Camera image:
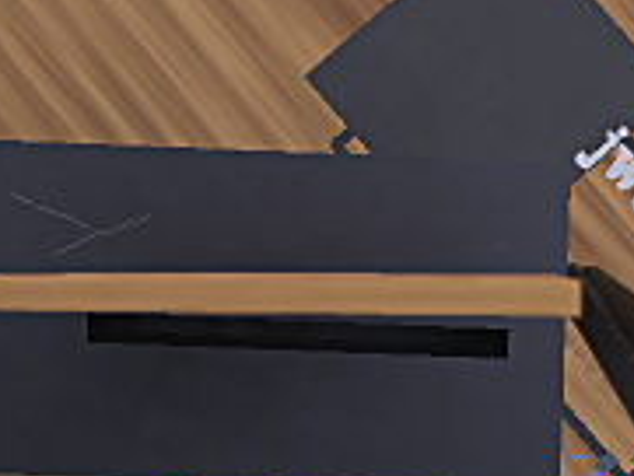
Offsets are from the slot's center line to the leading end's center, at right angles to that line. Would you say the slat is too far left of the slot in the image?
No

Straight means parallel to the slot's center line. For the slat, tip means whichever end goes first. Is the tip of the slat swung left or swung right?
It's swung right.

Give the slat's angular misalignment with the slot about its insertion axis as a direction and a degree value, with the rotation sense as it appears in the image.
anticlockwise 2 deg

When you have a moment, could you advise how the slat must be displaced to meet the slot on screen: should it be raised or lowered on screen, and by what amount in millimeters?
Lowered, 8.2 mm

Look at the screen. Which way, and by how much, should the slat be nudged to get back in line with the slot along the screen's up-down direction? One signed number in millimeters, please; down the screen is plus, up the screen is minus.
+8.2 mm
